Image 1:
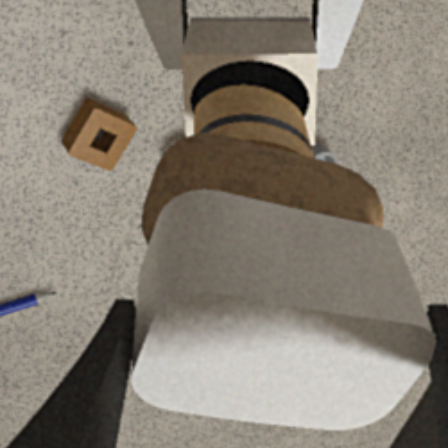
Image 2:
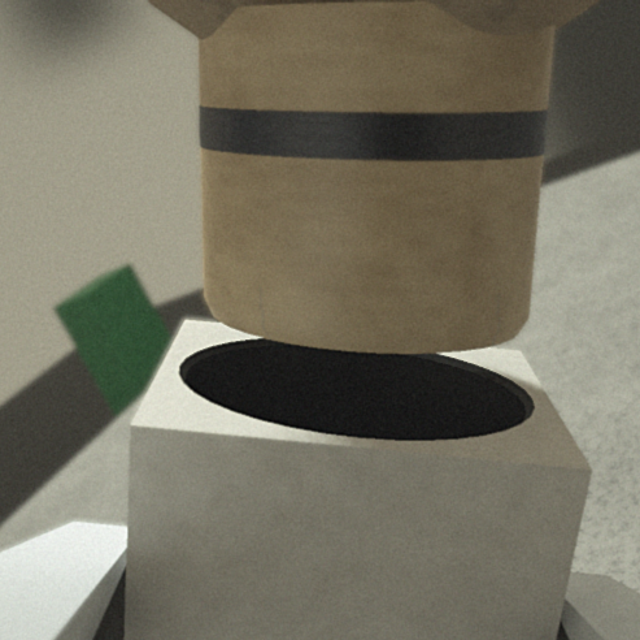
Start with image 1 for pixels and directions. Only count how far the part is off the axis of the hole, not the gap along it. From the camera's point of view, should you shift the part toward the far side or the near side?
The near side
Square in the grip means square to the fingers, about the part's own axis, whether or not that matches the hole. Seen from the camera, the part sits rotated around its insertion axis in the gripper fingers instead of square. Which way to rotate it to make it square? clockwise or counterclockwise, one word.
counterclockwise
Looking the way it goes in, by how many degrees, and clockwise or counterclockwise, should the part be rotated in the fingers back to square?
It should be rotated 20° counterclockwise back to square.
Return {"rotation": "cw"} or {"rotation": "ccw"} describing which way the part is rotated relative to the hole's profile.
{"rotation": "cw"}
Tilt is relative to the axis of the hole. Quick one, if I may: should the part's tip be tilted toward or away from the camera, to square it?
Away
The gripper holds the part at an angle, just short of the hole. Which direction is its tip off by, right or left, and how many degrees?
Left, 4 degrees
